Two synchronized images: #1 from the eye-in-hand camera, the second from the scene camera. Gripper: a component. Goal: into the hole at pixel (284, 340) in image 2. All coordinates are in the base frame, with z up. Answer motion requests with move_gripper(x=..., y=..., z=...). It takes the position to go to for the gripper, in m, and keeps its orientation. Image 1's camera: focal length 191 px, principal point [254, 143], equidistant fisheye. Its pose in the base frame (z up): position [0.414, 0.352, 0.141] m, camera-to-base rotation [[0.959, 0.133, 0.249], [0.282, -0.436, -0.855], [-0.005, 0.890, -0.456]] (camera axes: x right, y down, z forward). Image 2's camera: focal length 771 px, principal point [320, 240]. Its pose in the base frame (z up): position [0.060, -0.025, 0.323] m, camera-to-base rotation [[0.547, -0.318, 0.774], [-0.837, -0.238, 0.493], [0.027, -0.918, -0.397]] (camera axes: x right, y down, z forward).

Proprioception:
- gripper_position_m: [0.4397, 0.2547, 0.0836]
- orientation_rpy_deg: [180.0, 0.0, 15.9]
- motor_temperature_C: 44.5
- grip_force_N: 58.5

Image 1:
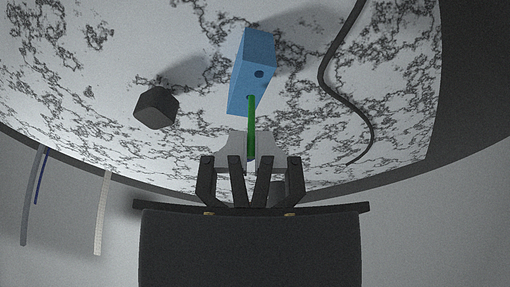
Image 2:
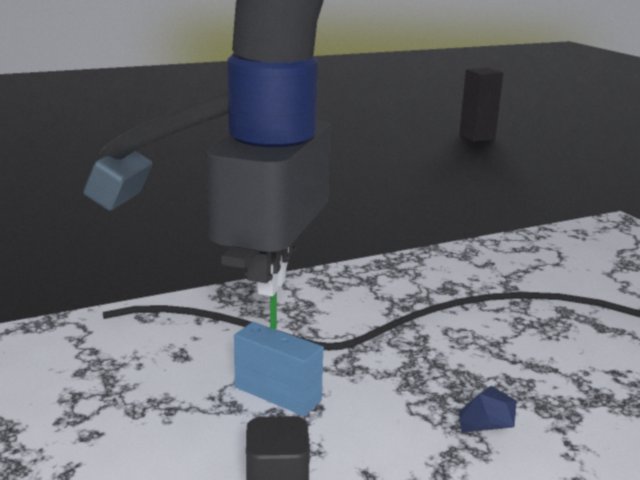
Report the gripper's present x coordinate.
0.4397

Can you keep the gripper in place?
move_gripper(x=0.4397, y=0.2547, z=0.0836)
